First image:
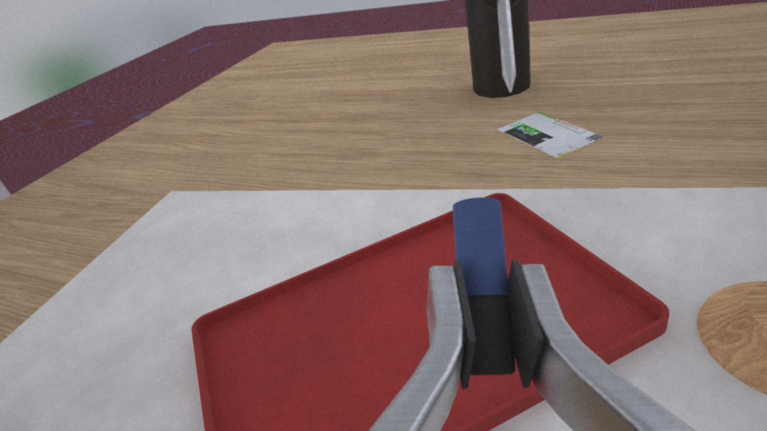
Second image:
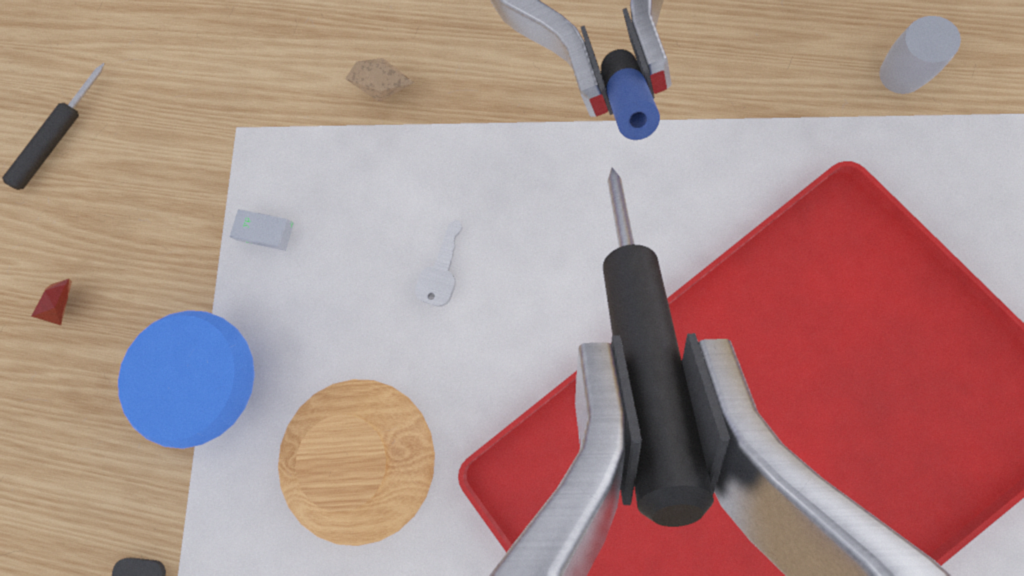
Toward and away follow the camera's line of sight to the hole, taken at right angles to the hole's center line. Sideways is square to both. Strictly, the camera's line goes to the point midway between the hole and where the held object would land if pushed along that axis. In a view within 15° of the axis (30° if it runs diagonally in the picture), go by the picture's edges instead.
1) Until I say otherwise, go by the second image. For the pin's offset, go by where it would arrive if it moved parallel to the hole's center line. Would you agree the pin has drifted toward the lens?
Yes
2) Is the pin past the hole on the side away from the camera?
No
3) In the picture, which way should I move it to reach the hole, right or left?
right
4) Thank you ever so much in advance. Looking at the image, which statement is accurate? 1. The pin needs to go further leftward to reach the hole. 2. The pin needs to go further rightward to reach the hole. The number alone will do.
2
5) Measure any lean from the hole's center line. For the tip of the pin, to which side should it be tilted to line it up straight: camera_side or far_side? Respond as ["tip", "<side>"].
["tip", "far_side"]
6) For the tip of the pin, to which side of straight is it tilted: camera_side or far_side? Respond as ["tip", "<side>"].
["tip", "camera_side"]
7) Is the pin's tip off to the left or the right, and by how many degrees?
The right, 3°
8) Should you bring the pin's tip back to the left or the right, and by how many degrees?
The left, 3°
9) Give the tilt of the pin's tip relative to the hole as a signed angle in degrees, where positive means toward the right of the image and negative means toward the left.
+3°
